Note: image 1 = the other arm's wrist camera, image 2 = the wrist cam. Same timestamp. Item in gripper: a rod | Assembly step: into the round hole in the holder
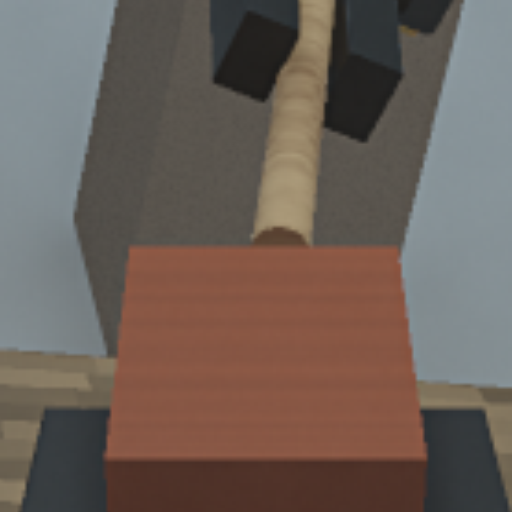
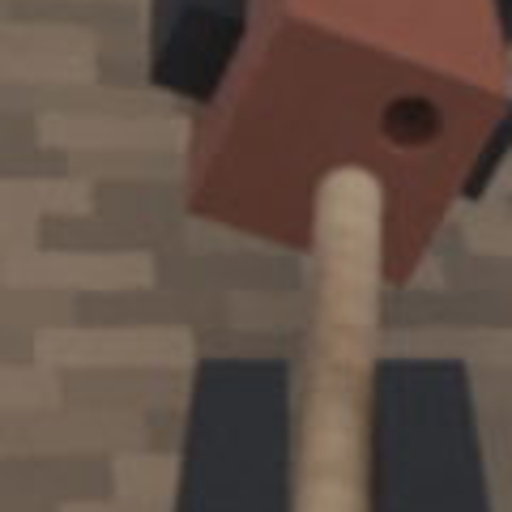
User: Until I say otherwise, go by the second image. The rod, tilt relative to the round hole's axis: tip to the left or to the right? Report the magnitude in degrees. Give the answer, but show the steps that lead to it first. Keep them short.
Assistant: Tip at [349, 196]
30 mm back along its center line: [338, 383]
If it were straight, that would be at [364, 401]
The difference has a component of 23.4 px to the left
At about 11.48 px/mm, that's 23.4 / 11.48 = 2.0 mm
Its tail end leans asin(2.0 / 30) = 4° that way, so its tip points to the right
=> 4 degrees right
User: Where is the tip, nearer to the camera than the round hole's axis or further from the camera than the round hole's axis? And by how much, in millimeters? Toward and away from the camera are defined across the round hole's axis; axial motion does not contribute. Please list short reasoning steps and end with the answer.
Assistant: The second image: tip at [349, 196], round hole at [410, 125]
The first image: tip at [280, 250], round hole at [218, 304]
Let g be the gap along the axis, d the offset away from the second image's camera, and s the offset to the right in the second image
s ≈ -7.2 mm
In the second image it looks 6.3 mm out along the axis: 0.55 g + 0.83 d + 0.03 s = 6.3
In the first image it looks 6.1 mm out along the axis: 0.63 g - 0.68 d + 0.36 s = 6.1
Solving: g = 13.0 mm, d = -0.8 mm
=> 0.8 mm nearer
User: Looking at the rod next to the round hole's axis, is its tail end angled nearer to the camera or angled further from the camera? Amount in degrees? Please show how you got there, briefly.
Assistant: If it were straight, the rod would be seen about 36° from end-on
It's seen about 32° from end-on
Its tail end leans 36 - 32 = 4° nearer to the camera, so its tip points further from the camera
=> 4 degrees nearer
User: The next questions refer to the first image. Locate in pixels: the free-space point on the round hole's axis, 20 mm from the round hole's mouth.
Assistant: [221, 192]
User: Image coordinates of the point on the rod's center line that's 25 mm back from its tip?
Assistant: [296, 123]
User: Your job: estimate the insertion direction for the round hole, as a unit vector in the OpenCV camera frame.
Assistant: [0.00, 0.42, -0.91]
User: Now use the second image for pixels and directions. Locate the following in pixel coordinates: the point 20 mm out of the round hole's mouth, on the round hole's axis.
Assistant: [425, 238]
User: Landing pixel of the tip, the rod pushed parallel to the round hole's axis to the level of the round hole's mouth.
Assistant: [344, 125]
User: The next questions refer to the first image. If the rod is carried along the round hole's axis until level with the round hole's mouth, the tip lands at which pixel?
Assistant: [282, 326]
